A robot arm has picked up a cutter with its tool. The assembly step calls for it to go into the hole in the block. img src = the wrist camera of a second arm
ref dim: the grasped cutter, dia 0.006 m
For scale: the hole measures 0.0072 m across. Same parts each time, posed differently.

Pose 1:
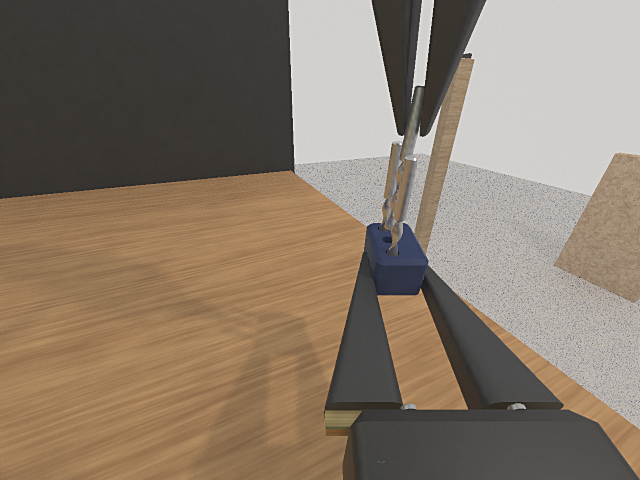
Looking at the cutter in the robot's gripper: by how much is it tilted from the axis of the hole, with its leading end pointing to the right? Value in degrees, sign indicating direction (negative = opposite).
-2
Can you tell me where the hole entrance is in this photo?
(387, 239)
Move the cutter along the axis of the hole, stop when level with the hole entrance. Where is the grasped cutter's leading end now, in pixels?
(387, 240)

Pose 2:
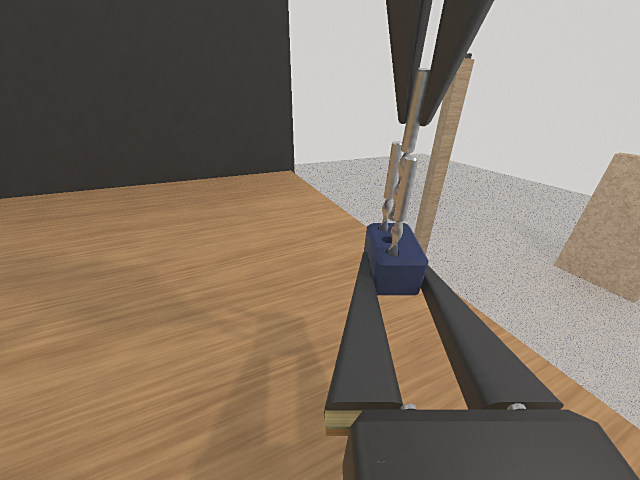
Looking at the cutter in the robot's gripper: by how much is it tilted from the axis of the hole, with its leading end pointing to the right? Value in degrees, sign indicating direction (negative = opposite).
-1
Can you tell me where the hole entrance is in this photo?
(387, 239)
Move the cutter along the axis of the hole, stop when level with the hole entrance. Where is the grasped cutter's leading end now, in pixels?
(388, 241)

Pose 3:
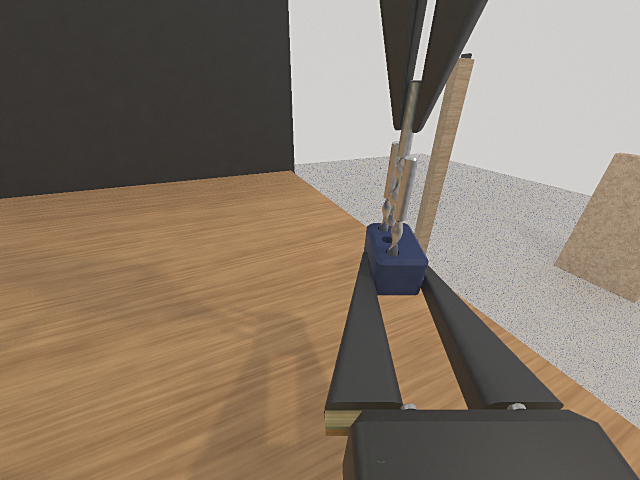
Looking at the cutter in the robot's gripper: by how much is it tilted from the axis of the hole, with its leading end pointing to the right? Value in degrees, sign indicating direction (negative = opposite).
0
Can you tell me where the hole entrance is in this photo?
(387, 239)
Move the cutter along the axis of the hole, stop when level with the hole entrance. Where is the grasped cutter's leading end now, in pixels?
(387, 239)

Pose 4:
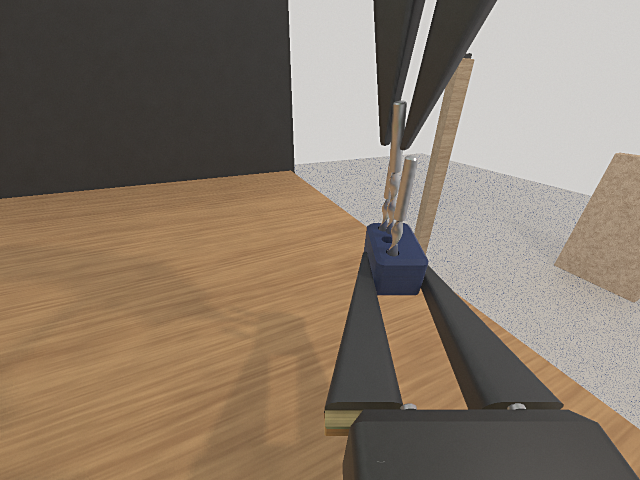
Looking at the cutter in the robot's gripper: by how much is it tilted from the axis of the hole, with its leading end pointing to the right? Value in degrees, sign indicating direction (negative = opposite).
5
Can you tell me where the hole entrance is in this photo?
(387, 239)
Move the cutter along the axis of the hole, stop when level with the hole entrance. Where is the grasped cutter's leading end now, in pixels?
(389, 237)

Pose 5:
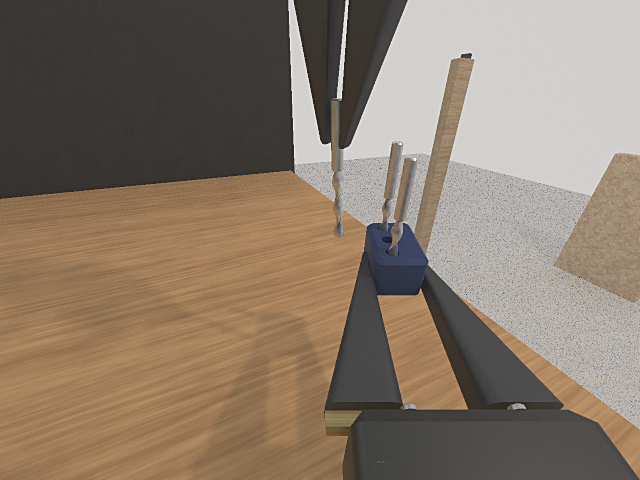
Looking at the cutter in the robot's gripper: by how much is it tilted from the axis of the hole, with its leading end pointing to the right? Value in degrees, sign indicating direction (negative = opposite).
3
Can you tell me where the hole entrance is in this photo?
(387, 239)
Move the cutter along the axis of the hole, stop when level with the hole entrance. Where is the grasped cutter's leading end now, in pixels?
(338, 241)
